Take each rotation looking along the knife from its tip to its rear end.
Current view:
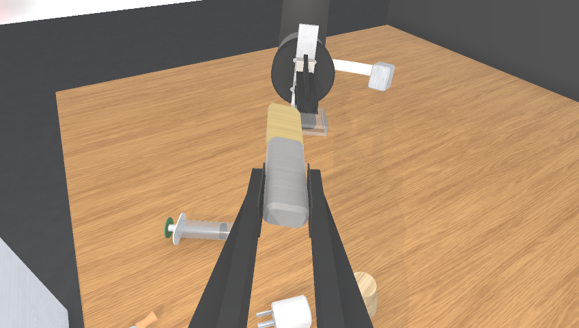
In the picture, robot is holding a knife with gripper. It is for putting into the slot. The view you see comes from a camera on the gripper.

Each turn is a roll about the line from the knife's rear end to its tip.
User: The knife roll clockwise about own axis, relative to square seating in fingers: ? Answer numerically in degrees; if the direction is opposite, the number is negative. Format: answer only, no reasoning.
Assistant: -14
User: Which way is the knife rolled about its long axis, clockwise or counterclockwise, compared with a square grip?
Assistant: counterclockwise
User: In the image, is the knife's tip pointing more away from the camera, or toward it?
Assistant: away
